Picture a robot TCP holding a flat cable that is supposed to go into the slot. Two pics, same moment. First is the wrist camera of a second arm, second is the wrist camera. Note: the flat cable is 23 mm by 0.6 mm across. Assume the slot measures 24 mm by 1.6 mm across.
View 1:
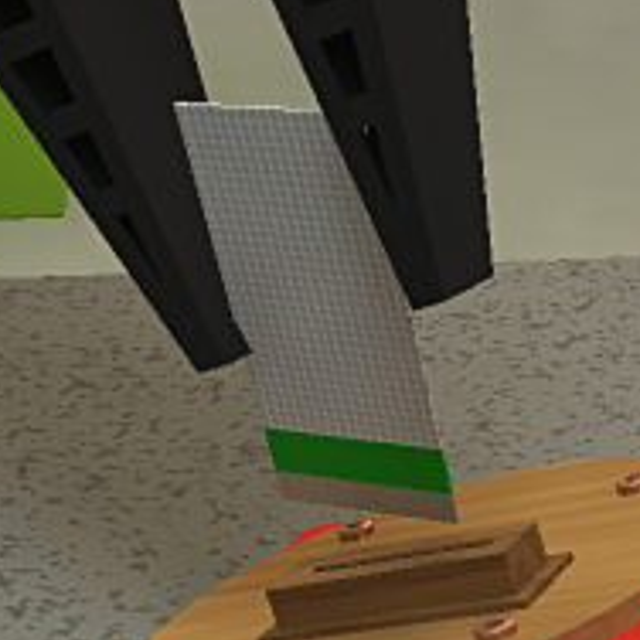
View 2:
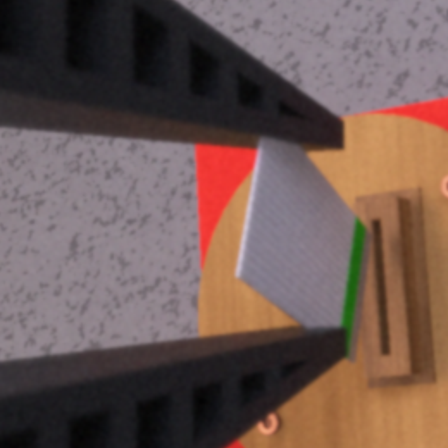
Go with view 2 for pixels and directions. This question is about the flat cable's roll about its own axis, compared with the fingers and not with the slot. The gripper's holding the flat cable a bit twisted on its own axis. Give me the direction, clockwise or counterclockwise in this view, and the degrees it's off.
Clockwise, 2.7°
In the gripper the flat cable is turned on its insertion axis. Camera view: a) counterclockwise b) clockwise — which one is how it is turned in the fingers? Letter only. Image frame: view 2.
b
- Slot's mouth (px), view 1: [397, 556]
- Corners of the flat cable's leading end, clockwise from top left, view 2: [368, 236], [371, 236], [355, 361], [352, 361]
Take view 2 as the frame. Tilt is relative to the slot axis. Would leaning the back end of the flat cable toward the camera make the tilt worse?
Yes
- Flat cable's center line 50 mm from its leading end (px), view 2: [255, 191]
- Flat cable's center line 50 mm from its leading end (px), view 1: [268, 115]
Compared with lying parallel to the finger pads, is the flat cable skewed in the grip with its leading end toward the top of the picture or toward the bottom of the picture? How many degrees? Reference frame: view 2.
Down, 19.2°
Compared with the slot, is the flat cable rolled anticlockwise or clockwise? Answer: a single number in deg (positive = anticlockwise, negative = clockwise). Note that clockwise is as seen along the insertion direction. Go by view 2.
-6.4
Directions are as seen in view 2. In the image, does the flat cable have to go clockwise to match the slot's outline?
No.
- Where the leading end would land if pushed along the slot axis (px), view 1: [386, 556]
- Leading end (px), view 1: [369, 509]
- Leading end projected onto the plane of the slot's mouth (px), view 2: [377, 298]
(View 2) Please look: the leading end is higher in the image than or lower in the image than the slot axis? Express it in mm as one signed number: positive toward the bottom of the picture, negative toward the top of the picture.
+2.0
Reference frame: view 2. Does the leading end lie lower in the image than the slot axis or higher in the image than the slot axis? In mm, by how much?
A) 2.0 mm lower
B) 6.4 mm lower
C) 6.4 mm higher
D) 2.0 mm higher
A
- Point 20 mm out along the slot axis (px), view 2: [322, 283]
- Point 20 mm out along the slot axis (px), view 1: [341, 392]
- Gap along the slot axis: 5.8 mm
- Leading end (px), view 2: [362, 297]
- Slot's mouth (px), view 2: [380, 286]
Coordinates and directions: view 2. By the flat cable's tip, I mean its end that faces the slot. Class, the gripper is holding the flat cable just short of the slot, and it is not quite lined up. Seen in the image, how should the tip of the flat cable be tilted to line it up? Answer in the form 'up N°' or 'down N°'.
up 15.1°
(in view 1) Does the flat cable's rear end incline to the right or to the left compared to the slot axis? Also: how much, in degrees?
Right, 4.0°
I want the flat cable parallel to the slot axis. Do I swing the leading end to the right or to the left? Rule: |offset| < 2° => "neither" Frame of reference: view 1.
Right
